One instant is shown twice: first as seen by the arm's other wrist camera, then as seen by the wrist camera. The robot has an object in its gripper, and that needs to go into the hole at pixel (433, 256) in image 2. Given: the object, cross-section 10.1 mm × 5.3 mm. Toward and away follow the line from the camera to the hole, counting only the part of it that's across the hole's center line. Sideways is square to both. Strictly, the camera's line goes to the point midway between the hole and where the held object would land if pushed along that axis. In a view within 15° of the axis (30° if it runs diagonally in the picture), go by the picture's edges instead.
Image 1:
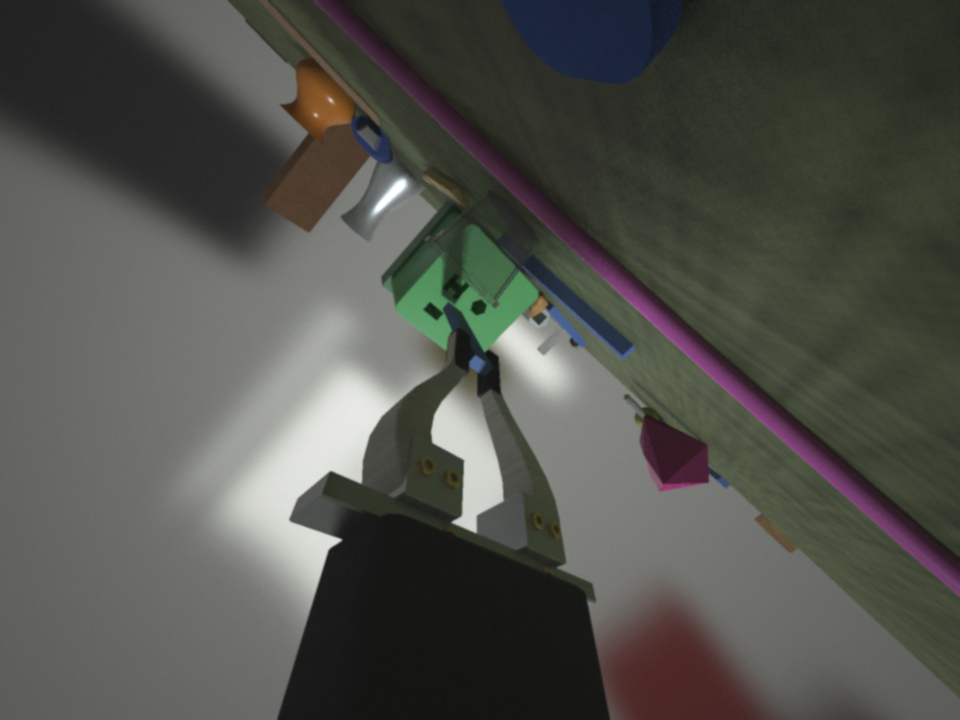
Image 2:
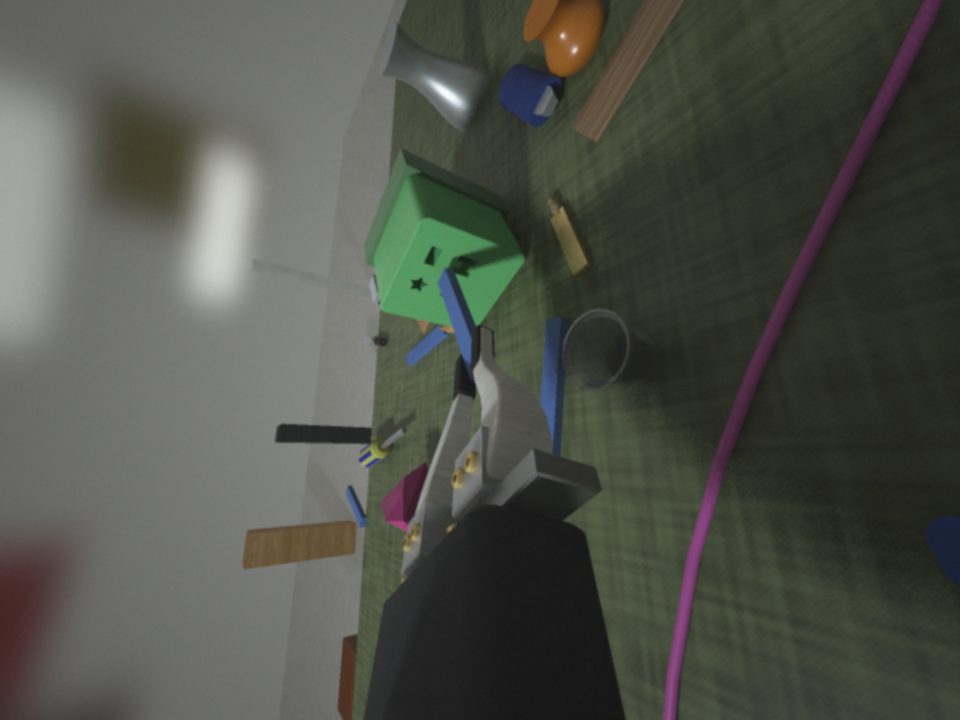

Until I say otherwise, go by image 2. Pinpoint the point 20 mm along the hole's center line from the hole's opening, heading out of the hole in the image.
[440, 280]

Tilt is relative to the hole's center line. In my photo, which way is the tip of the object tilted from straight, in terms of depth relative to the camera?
Away from the camera

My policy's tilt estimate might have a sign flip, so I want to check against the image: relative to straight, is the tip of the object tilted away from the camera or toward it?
The tip is tilted away from the camera.

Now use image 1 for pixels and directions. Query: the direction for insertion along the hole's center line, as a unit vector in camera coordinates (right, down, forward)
[-0.26, -0.46, 0.85]

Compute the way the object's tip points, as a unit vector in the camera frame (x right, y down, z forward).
[-0.23, -0.45, 0.86]

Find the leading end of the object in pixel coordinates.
[452, 310]

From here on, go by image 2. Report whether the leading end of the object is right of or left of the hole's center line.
Right

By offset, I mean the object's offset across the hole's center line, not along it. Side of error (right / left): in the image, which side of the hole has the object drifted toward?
Right

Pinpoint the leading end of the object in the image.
[445, 276]

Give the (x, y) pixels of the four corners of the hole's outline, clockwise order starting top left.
[432, 245], [442, 249], [434, 266], [423, 263]

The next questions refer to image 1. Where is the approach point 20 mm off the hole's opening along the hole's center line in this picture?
[439, 324]

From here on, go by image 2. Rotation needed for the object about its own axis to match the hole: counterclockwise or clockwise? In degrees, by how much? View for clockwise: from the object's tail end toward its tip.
Clockwise, 3.3°

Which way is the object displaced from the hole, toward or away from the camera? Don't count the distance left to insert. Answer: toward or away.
away

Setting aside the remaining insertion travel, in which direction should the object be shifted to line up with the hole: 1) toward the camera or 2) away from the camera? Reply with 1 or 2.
1

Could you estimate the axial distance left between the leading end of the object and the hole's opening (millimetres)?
6.7 mm

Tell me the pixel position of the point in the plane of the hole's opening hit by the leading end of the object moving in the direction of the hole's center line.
[443, 268]

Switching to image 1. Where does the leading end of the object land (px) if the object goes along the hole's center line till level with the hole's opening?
[449, 306]

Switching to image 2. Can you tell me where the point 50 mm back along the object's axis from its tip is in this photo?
[469, 341]

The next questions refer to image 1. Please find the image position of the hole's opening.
[433, 311]

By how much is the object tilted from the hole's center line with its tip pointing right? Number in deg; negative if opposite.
1.0

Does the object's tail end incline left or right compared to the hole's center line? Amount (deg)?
Left, 1.0°
